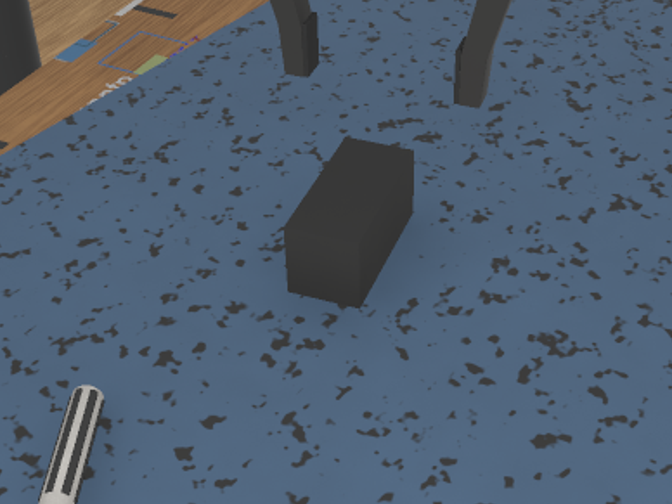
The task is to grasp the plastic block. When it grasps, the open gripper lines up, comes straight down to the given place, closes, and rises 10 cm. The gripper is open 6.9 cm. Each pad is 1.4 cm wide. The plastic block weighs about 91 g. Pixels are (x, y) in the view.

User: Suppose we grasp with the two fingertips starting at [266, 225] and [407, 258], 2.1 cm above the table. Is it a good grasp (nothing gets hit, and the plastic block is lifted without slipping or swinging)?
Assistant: Yes
